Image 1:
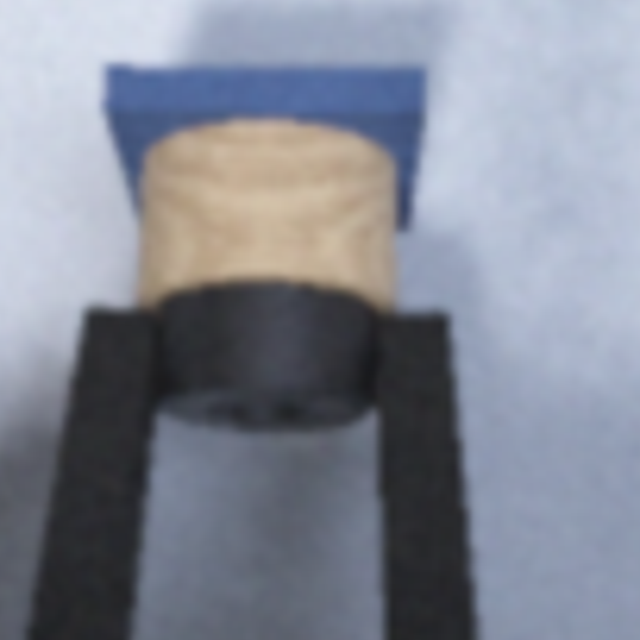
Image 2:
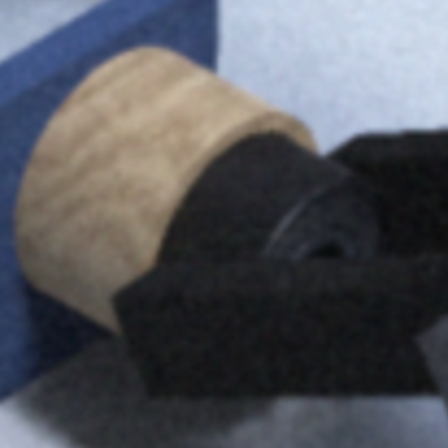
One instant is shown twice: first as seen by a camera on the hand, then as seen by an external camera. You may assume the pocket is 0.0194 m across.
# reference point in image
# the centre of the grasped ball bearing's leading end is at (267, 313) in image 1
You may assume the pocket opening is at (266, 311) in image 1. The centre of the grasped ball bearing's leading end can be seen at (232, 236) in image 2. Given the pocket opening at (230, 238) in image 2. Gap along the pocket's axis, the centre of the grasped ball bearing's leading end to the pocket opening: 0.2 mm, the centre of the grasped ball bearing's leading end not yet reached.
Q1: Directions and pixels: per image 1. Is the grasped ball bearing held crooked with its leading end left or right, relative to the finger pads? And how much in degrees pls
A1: 0.1 degrees left
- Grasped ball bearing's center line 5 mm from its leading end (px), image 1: (266, 367)
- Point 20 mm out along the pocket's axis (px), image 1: (263, 534)
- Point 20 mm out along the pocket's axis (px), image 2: (418, 340)
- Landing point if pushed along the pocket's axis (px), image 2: (231, 235)
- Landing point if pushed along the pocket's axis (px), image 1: (267, 311)
